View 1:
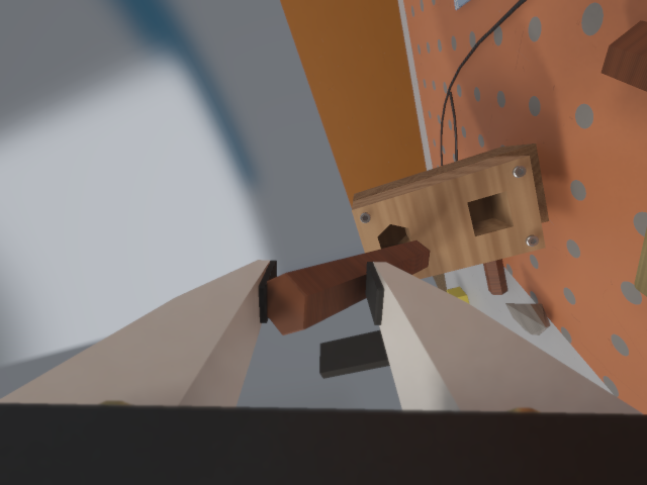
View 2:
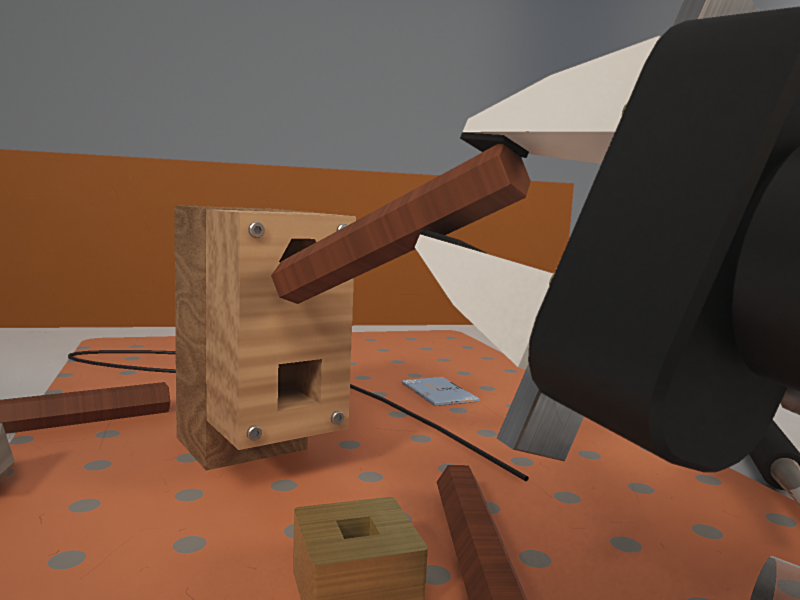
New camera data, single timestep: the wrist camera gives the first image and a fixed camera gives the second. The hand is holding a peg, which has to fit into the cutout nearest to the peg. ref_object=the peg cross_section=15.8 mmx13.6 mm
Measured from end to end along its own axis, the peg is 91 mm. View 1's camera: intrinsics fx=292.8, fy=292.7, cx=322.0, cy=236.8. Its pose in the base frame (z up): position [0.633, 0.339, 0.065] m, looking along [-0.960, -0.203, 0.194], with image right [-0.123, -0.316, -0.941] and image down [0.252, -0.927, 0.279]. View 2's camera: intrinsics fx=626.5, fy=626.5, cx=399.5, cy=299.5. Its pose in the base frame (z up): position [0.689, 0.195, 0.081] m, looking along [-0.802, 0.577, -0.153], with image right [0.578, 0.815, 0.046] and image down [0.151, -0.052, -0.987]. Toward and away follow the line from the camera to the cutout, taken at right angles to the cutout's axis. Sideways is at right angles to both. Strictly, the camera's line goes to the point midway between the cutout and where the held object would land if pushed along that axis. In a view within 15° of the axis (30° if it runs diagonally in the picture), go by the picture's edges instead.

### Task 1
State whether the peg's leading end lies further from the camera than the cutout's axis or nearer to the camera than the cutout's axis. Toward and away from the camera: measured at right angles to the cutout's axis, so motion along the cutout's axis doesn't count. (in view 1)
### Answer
further

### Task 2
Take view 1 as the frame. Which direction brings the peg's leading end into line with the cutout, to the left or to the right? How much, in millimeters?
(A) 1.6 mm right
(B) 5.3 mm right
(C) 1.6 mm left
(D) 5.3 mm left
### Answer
D

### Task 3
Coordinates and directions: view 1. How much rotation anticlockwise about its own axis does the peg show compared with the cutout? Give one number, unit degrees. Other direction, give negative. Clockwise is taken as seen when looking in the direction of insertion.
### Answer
-20

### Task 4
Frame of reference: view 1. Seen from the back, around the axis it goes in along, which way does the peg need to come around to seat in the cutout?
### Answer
Counterclockwise

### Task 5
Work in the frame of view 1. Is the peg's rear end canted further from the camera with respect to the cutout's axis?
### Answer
no

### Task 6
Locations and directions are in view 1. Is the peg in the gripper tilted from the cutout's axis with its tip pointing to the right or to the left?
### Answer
right

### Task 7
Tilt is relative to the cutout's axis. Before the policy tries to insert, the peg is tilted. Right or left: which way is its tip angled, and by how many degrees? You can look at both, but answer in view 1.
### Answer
Right, 22 degrees
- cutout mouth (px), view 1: [395, 241]
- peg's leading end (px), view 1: [415, 256]
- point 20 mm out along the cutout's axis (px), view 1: [400, 253]
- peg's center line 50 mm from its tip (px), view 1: [366, 274]
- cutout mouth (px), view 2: [302, 260]
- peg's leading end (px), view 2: [288, 283]
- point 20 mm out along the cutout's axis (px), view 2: [330, 267]
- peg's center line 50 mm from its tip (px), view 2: [396, 228]
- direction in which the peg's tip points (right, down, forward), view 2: [-0.74, 0.31, 0.59]
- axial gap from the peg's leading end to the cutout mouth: 6.0 mm
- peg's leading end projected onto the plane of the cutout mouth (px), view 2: [281, 280]
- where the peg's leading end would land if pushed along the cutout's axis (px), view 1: [413, 252]

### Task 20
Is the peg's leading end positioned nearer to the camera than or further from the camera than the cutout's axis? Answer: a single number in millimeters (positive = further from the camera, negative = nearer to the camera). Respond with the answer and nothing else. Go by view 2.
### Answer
-6.2

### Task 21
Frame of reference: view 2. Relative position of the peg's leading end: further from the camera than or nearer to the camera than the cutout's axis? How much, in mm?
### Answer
nearer, 6.2 mm
